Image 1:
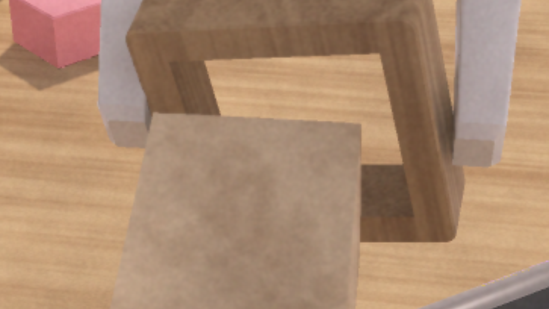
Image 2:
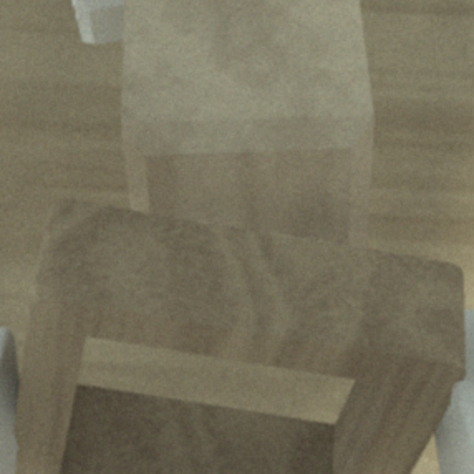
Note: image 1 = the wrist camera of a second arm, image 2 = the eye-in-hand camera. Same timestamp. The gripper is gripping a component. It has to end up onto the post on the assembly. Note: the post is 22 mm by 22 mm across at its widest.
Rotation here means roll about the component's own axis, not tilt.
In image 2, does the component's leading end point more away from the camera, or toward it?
Away
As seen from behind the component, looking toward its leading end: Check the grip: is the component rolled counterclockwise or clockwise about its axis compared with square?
Clockwise
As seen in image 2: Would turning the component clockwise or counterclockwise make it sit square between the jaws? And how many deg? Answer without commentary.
Counterclockwise, 11°
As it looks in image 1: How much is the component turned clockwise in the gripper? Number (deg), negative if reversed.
-11
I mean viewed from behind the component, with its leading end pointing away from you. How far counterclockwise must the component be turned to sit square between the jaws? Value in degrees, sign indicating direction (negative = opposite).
+11
